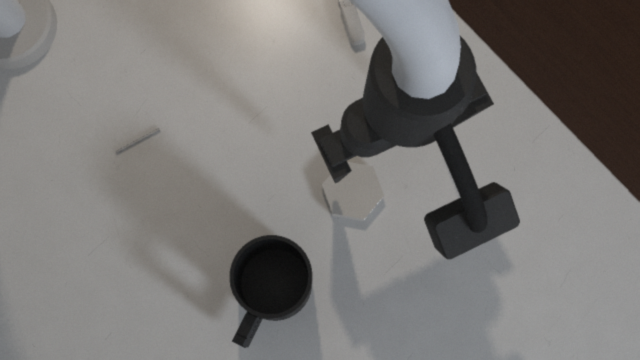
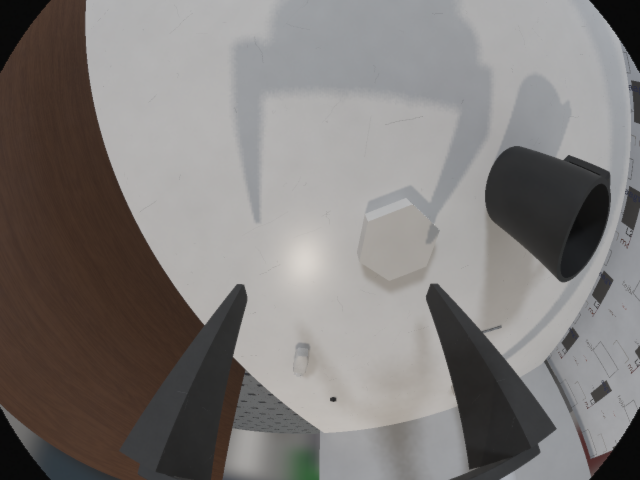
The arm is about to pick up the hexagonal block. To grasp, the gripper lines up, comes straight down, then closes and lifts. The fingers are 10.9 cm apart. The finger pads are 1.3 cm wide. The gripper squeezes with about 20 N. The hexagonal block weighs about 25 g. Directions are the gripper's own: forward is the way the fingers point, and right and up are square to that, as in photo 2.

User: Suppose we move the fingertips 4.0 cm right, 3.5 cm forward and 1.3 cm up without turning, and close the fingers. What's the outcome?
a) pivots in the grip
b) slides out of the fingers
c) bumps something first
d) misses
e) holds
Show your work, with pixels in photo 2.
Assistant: Open fingertips: (315, 242) and (459, 243)
Their height above the table: 0.6 cm
Way in: clear.
The fingers overlap it by 0.6 cm from their tips.
Width at the pads: 5.2 cm
Once gripped, the pads press on it about 5° from head-on.
Weight: about 25 g
Center of mass: (397, 241), 0.1 cm horizontally from the middle of where it's gripped
The pads can hold that.
Answer: e

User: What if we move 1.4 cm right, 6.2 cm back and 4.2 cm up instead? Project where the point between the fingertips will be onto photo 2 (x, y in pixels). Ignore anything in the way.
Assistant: (418, 337)

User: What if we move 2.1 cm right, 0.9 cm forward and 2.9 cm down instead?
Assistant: (366, 314)

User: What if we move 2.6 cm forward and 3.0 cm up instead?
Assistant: (339, 224)

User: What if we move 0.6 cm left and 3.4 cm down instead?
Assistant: (328, 330)

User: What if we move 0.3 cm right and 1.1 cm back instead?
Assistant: (346, 306)
